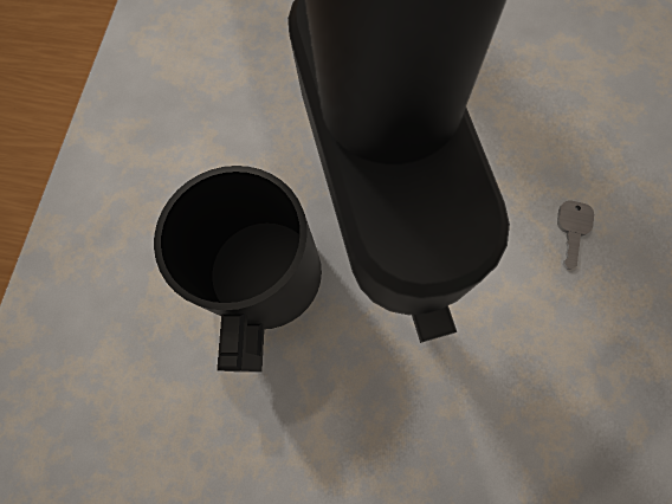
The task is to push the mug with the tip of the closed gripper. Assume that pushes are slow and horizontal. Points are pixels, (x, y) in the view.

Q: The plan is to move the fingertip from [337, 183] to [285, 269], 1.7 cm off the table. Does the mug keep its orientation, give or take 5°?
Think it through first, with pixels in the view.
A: In the view, it goes mostly down.
The center of mass is at [252, 269]. Projected to the push's height, it's at [259, 275].
The push's line passes right of the center of mass.
Pushing down, right of the center of mass, turns it clockwise.
Answer: No
